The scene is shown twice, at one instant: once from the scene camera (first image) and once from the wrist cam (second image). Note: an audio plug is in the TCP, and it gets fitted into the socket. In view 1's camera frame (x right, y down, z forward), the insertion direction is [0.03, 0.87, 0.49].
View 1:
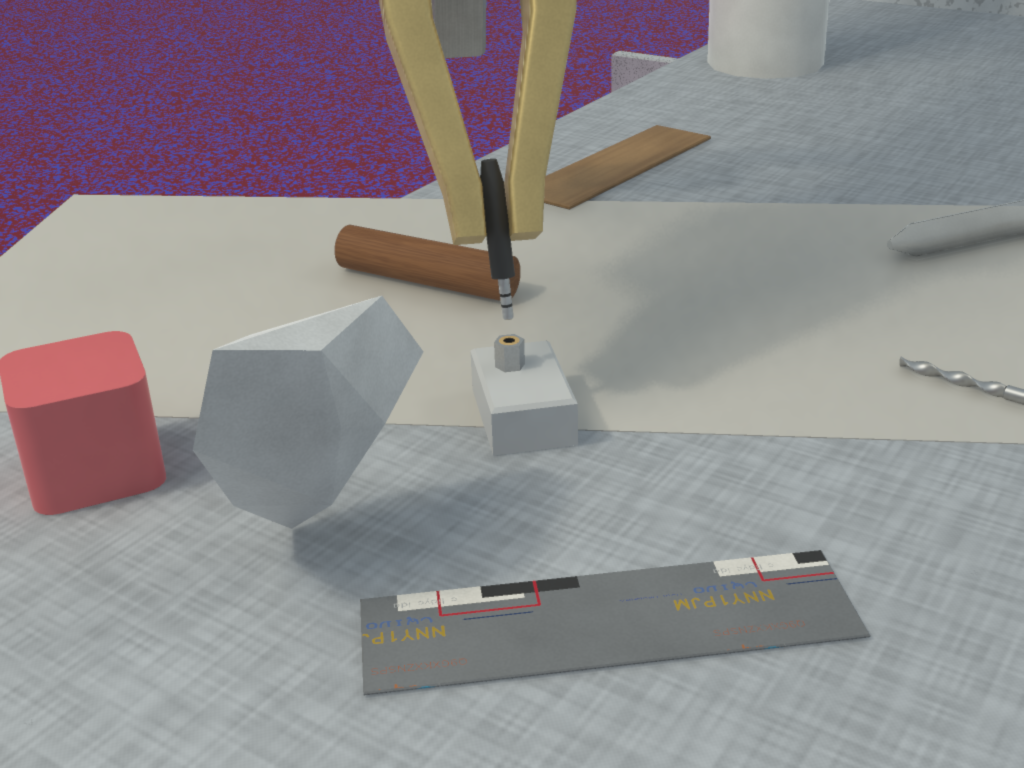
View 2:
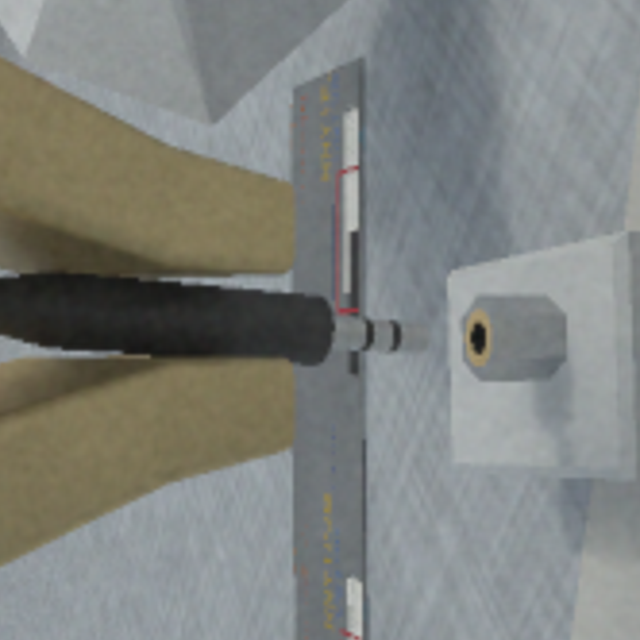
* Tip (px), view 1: (508, 319)
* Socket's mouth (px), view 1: (509, 340)
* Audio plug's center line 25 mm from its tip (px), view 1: (499, 242)
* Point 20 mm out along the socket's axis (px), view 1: (507, 283)
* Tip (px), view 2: (424, 339)
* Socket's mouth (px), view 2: (478, 338)
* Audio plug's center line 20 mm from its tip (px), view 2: (266, 326)
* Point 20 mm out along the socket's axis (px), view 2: (313, 338)
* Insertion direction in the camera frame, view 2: [0.88, 0.00, 0.48]
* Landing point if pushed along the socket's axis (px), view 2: (482, 339)
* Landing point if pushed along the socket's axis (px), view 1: (509, 339)
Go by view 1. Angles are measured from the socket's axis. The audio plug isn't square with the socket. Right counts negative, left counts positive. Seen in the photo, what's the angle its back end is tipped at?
5°
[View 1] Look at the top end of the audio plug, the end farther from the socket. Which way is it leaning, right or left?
Left
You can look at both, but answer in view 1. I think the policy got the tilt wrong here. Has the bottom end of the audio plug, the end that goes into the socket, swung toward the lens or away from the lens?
toward
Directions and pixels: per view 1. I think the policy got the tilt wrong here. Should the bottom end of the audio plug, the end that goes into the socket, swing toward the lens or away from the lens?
away
